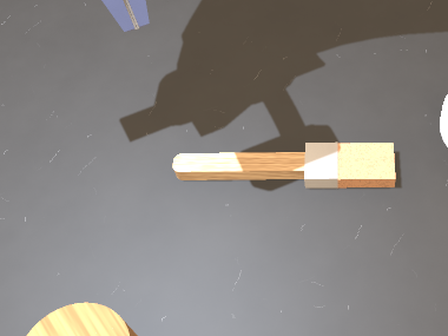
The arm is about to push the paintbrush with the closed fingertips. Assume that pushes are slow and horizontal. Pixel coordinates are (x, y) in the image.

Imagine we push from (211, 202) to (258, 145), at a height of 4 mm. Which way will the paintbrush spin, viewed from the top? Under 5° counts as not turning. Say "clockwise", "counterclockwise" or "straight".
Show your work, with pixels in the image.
In the image, it goes mostly up.
The center of mass is at (300, 165).
The push's line passes left of the center of mass.
Pushing up, left of the center of mass, turns it clockwise.
Answer: clockwise
